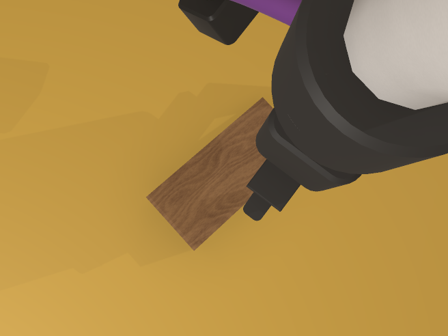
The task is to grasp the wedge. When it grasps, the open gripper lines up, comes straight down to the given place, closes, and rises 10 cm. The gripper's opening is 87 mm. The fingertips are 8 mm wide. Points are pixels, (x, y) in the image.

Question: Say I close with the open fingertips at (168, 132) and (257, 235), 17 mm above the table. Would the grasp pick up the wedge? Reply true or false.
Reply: true
